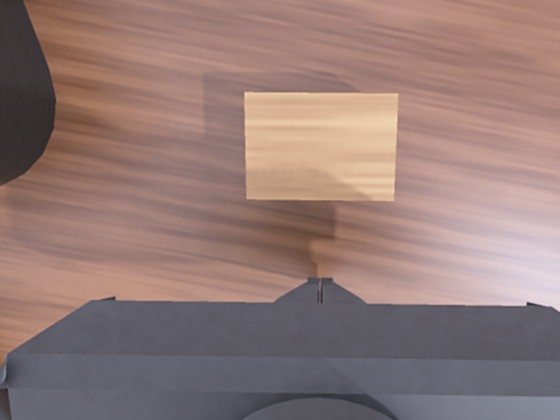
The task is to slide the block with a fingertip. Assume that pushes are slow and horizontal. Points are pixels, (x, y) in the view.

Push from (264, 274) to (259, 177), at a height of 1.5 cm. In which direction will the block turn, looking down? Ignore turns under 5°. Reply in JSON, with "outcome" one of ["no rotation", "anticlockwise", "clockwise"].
{"outcome": "clockwise"}
